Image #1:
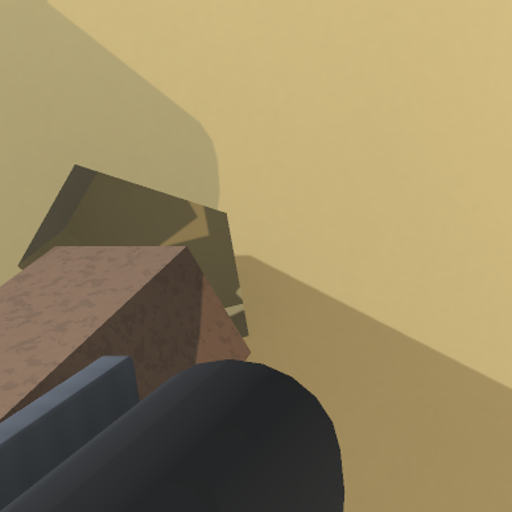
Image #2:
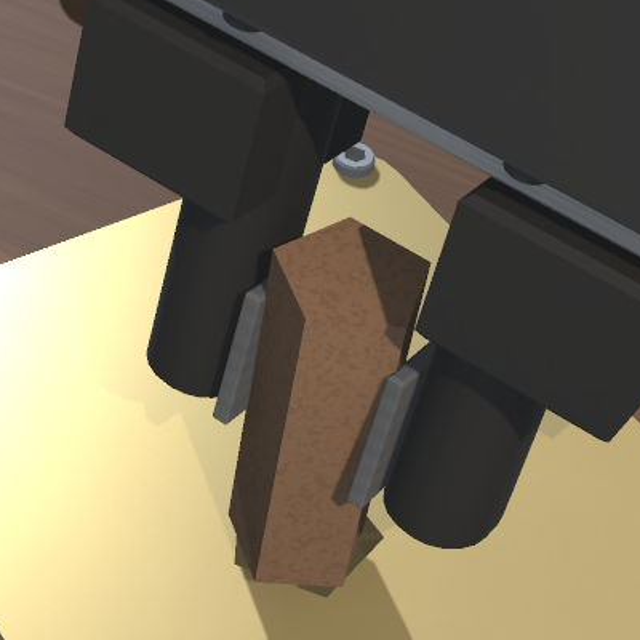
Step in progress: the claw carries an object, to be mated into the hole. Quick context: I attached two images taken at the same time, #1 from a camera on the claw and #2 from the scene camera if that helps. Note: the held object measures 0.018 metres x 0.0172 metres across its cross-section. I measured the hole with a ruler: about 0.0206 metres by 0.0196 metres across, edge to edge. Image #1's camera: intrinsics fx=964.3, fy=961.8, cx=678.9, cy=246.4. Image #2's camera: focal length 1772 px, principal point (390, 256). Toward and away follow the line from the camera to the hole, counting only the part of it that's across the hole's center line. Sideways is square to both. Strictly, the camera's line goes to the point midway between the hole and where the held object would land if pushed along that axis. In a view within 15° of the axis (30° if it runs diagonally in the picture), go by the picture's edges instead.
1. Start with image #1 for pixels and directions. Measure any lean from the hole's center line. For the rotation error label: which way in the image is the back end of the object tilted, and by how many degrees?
Left, 2°
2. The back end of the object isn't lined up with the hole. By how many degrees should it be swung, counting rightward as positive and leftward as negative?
+2°
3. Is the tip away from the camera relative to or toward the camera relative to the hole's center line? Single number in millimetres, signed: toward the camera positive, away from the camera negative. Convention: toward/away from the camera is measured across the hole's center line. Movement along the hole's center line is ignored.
-1.6
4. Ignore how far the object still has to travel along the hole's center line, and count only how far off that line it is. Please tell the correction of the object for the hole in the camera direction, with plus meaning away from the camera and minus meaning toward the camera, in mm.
-1.6 mm
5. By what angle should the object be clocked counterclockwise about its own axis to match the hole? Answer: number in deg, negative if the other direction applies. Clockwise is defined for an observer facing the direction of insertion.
-21
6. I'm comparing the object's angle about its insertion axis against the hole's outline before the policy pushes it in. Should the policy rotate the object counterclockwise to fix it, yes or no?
No.
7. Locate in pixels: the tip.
(142, 324)
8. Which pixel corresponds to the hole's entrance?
(139, 271)
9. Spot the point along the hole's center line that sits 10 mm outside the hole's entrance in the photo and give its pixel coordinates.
(77, 332)
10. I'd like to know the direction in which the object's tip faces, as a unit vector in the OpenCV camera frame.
[0.00, -0.43, 0.90]
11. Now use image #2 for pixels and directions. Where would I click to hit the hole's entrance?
(303, 530)
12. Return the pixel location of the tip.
(297, 536)
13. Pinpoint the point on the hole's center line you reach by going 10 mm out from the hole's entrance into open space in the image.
(312, 483)
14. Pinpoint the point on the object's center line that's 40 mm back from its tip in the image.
(343, 320)
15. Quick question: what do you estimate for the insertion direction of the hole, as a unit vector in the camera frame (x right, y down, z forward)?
[-0.14, 0.70, 0.70]
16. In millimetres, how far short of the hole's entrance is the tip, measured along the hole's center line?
3.3 mm
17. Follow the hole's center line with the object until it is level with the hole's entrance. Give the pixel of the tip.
(294, 551)
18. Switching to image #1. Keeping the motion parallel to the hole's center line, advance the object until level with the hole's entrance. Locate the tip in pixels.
(160, 304)
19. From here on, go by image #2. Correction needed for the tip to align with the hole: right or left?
Right
